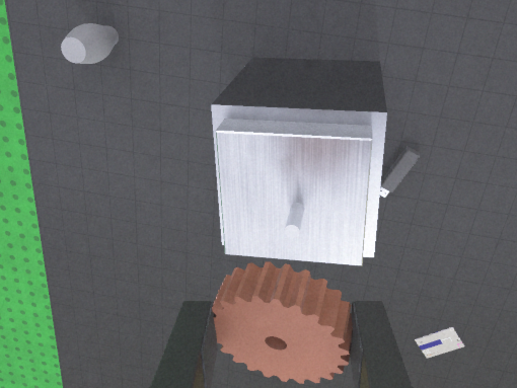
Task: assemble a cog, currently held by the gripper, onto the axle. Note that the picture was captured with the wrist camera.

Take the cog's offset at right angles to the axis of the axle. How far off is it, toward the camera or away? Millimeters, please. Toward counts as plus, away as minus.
+3.4 mm
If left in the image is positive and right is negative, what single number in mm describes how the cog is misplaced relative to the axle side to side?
-4.2 mm
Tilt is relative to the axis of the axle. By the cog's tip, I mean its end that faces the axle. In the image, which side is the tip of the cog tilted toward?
Right
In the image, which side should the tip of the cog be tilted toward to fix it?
Left
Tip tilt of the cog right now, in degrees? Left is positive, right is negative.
-4°
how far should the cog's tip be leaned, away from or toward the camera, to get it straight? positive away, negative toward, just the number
+13°
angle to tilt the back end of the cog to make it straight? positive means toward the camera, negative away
+13°
